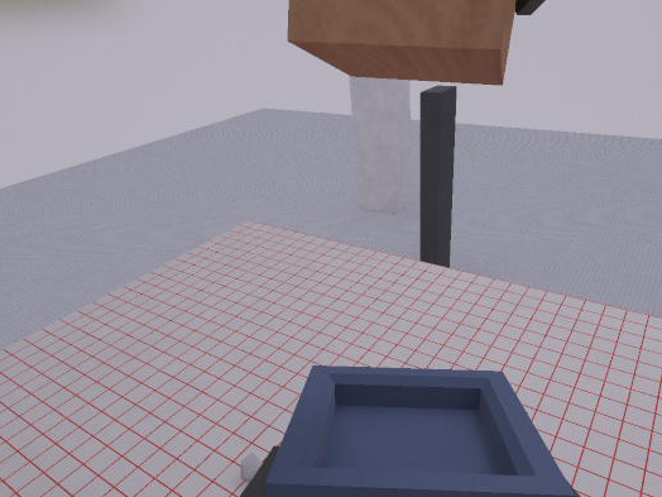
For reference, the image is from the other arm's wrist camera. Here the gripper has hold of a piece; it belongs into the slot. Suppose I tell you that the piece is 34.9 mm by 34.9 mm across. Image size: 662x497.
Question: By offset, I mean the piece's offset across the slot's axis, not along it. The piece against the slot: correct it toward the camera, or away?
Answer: toward the camera

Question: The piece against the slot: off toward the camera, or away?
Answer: away

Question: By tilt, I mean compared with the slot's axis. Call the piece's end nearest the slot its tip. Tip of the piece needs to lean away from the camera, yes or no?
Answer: No

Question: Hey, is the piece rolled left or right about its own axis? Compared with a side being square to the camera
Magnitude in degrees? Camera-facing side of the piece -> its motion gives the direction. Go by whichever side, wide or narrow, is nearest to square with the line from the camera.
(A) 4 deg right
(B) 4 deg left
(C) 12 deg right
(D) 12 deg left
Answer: D

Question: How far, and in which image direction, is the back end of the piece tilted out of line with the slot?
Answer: 5° to the right

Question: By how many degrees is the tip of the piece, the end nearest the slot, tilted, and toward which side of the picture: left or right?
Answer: 5° to the left

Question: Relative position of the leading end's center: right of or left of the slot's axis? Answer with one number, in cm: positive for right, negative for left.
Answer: -0.30

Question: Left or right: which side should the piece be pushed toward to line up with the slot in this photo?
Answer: right

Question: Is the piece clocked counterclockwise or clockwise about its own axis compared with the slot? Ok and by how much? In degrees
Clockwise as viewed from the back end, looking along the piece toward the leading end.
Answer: 13 deg clockwise

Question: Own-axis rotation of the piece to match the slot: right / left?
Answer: Right

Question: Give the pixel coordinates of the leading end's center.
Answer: (409, 66)

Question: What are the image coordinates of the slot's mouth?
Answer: (411, 414)

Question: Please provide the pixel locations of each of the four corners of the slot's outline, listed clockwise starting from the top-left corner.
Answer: (335, 376), (481, 381), (521, 468), (312, 460)

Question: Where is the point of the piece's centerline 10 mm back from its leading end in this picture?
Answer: (415, 7)

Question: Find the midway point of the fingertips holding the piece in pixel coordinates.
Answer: (418, 2)

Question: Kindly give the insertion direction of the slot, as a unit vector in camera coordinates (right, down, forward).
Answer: [-0.01, 0.97, 0.26]

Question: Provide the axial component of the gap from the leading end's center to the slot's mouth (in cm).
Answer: 6.88

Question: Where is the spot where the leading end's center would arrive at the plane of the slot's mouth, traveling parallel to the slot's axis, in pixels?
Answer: (398, 393)

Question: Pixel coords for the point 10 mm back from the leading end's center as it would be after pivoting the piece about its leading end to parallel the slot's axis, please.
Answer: (411, 7)
